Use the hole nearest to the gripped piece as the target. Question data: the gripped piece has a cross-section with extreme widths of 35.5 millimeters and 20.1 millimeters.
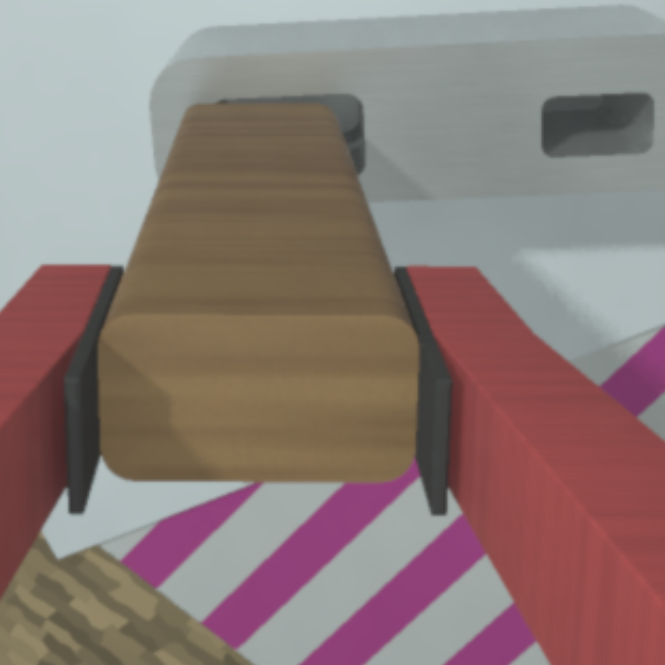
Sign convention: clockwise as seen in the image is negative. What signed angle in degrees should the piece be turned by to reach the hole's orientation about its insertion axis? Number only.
4
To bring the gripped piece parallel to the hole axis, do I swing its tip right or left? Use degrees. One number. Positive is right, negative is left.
3
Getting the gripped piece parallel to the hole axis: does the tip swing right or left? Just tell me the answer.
right
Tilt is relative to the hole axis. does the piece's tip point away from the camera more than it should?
yes
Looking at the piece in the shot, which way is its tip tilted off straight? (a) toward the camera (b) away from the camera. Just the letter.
b
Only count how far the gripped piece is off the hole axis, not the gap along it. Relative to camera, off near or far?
Far
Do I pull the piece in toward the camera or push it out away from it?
Pull it in toward the camera, 2 mm.
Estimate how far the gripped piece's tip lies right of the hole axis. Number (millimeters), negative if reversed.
-6
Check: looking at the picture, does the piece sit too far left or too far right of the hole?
Too far left
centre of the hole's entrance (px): [287, 139]
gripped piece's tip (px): [259, 146]
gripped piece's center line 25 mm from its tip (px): [259, 172]
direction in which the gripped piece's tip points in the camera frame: [0.00, -0.20, 0.98]
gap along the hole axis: 3 mm
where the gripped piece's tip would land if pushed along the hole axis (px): [260, 142]
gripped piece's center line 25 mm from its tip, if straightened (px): [252, 178]
